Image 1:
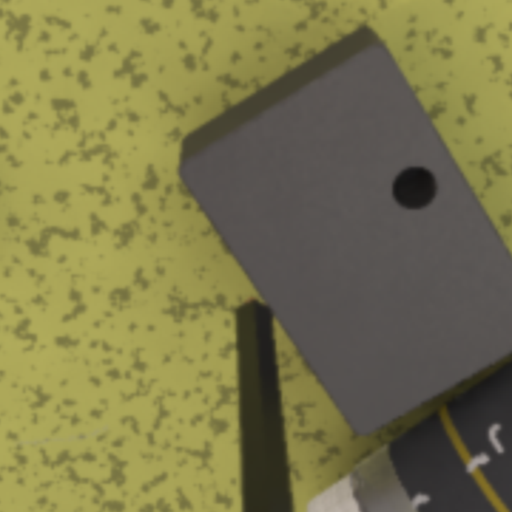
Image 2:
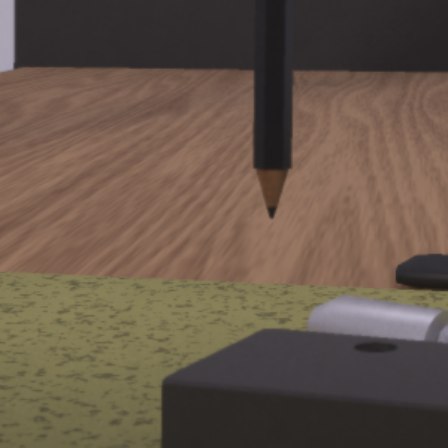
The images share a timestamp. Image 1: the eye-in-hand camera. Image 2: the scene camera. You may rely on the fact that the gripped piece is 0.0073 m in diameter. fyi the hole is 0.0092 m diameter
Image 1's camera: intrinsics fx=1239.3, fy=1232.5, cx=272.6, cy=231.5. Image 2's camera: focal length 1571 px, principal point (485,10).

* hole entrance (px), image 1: (414,188)
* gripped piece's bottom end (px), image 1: (251,298)
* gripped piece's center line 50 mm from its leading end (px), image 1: (261,427)
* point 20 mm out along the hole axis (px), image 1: (430,218)
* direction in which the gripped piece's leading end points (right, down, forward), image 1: [-0.04, -0.32, 0.95]
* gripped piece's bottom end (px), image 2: (271,218)
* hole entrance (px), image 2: (375,347)
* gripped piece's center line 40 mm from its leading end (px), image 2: (274,5)
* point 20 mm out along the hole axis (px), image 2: (377,251)
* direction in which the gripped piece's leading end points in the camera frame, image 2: [-0.02, 1.00, 0.02]
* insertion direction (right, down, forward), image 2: [-0.02, 1.00, 0.02]
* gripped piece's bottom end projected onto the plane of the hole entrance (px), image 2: (269,383)
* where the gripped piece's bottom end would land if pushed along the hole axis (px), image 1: (247,242)
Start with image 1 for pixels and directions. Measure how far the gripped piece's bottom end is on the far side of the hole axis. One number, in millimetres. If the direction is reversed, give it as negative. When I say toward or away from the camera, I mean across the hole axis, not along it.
1.4
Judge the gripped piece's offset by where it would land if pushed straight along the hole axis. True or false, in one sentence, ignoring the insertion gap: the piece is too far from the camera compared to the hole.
True, it is too far from the camera.
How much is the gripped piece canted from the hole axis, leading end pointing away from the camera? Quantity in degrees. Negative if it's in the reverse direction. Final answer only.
0
